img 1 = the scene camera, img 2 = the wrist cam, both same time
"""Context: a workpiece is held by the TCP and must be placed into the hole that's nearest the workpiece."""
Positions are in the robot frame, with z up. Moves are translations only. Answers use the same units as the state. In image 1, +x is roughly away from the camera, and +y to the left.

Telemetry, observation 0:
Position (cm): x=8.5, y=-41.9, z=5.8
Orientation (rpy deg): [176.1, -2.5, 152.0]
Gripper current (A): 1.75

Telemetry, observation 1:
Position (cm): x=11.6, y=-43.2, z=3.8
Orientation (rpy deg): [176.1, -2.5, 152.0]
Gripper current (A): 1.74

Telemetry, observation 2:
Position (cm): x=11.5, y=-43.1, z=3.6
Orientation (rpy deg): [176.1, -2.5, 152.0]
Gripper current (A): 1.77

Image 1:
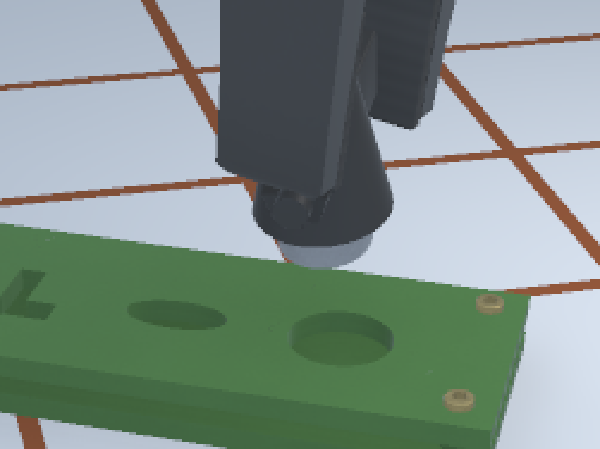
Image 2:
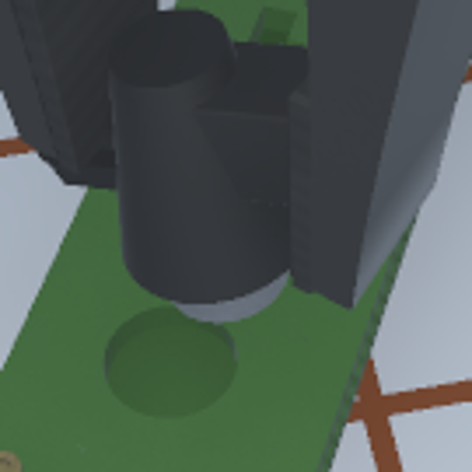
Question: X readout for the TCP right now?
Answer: 11.5

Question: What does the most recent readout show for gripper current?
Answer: 1.77 A

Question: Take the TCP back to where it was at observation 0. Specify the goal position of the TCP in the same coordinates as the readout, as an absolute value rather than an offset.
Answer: x=8.5, y=-41.9, z=5.8

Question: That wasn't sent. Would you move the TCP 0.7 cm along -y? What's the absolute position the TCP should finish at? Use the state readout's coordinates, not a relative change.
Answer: x=11.5, y=-43.8, z=3.6

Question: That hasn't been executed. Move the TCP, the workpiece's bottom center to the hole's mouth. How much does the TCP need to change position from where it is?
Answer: x=-0.7, y=-0.3, z=-1.2
